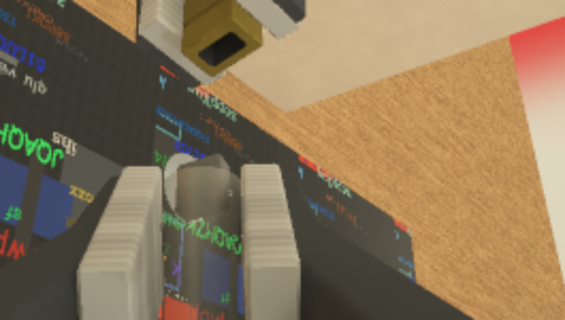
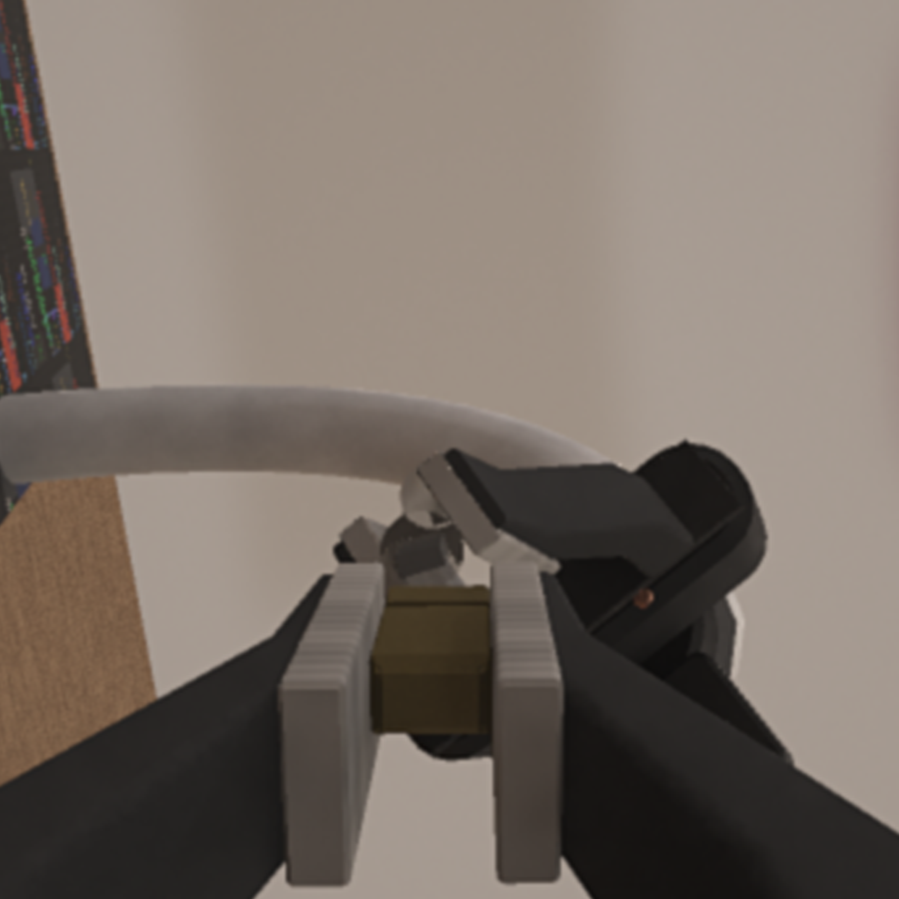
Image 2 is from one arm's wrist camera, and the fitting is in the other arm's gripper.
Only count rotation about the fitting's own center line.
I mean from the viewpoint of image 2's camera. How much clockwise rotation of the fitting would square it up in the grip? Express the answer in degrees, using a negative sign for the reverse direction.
-23
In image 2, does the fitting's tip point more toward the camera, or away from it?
Toward
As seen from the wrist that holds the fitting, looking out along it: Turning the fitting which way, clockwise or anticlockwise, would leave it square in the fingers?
Clockwise
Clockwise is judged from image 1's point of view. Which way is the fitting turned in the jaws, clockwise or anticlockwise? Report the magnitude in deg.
Anticlockwise, 23°
